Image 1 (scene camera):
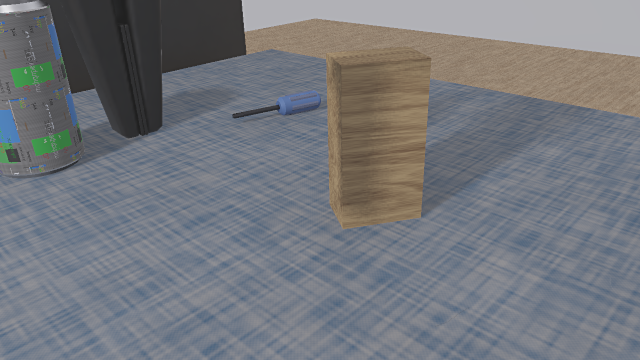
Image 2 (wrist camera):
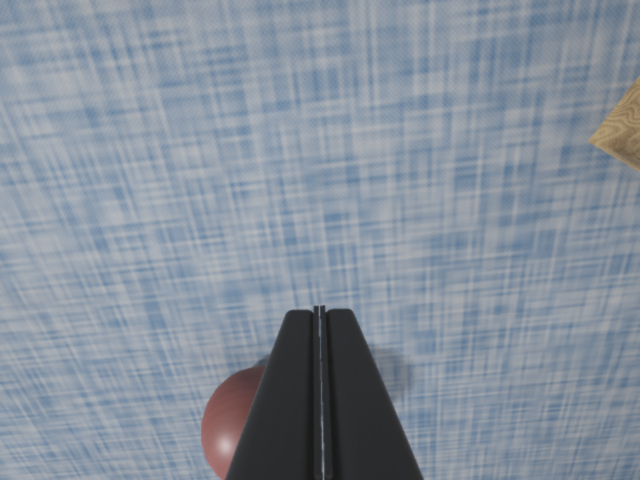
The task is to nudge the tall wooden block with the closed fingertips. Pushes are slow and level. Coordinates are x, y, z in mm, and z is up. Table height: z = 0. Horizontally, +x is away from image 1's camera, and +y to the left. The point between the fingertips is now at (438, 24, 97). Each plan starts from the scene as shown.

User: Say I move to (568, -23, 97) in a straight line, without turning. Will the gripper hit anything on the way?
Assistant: No.

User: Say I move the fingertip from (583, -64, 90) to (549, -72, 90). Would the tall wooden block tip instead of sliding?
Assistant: Yes
